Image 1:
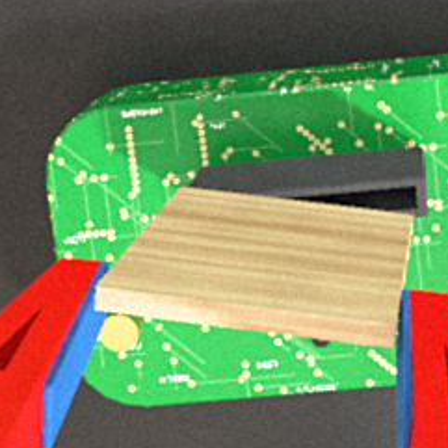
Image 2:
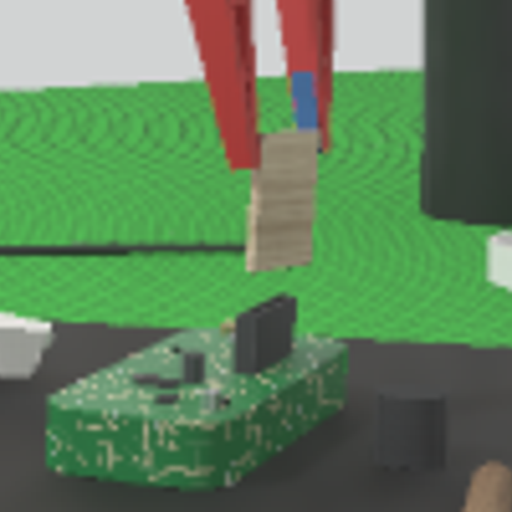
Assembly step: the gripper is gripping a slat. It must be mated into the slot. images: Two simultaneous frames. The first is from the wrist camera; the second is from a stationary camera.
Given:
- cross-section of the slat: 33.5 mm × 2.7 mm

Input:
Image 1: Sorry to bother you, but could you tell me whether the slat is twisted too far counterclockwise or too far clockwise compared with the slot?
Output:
Clockwise
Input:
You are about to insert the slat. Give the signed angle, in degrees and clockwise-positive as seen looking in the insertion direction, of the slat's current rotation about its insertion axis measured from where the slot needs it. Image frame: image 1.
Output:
+12°
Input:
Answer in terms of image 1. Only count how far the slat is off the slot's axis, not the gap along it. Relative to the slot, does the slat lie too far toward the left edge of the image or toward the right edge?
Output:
It lies too far toward the left edge.
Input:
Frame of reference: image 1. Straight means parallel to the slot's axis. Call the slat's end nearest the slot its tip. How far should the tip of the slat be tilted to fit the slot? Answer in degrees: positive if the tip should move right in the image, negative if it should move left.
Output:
-3°
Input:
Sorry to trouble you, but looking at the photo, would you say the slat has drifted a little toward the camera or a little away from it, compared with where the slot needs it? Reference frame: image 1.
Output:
toward
